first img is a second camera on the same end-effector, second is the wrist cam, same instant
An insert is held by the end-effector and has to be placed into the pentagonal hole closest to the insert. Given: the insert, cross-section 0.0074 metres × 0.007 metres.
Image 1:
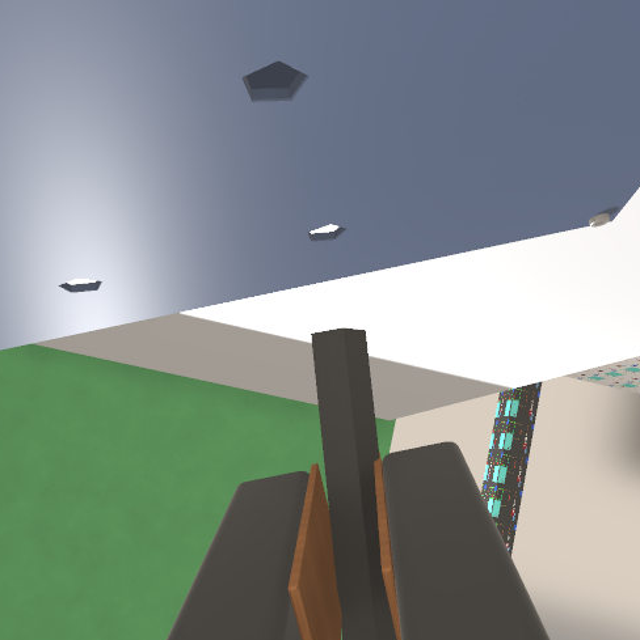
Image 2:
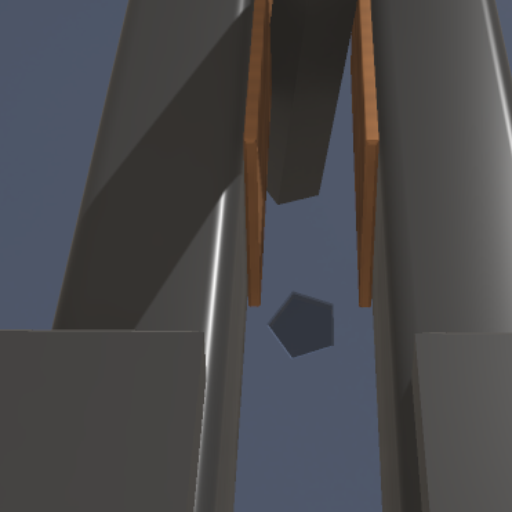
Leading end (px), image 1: (336, 333)
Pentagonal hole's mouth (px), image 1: (274, 83)
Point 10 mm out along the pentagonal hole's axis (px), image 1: (288, 152)
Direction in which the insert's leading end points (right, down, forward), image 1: [-0.11, -0.99, 0.08]
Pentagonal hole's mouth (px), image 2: (303, 324)
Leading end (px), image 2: (289, 174)
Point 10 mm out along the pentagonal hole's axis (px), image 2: (303, 294)
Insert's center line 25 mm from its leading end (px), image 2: (311, 36)
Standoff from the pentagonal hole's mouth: 35 mm
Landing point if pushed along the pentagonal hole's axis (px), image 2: (292, 298)
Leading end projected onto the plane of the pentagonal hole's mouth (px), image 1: (290, 96)

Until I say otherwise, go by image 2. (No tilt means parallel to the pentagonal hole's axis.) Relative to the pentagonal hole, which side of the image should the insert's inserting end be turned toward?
Right

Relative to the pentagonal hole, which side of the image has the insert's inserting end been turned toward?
Left

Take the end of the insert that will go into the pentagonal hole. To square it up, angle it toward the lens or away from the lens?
Away from the lens

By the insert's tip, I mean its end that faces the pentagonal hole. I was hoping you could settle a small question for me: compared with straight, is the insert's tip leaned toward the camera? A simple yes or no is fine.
Yes

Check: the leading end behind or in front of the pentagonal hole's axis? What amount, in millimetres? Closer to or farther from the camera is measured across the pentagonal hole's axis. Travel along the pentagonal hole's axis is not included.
Behind, 4 mm
